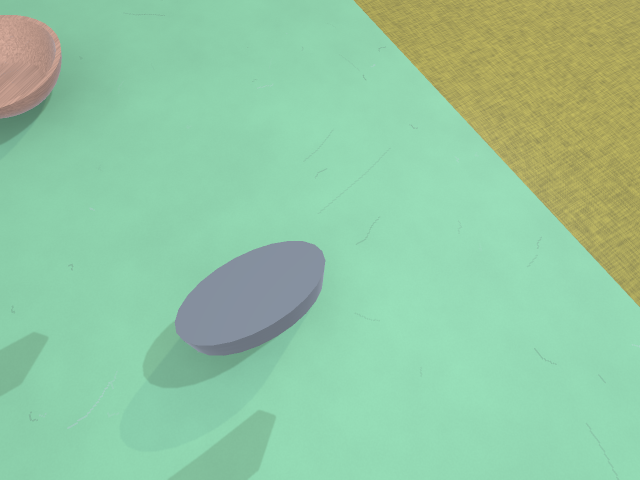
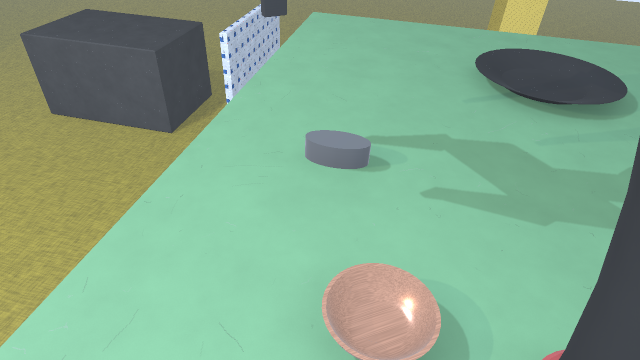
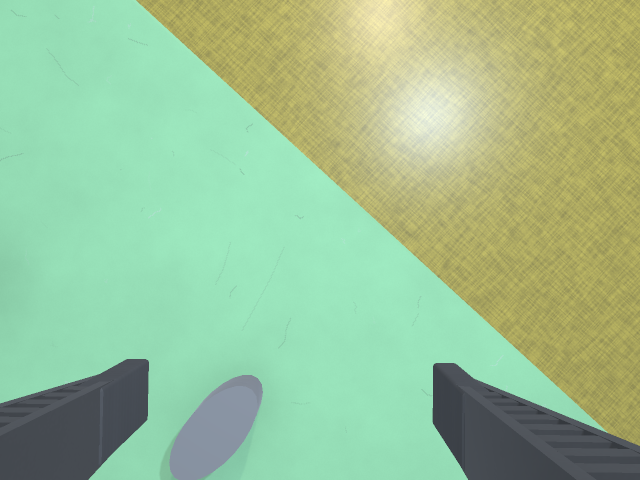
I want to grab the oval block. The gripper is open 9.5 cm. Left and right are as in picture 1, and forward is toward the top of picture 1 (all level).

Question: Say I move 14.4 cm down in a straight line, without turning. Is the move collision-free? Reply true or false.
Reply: true
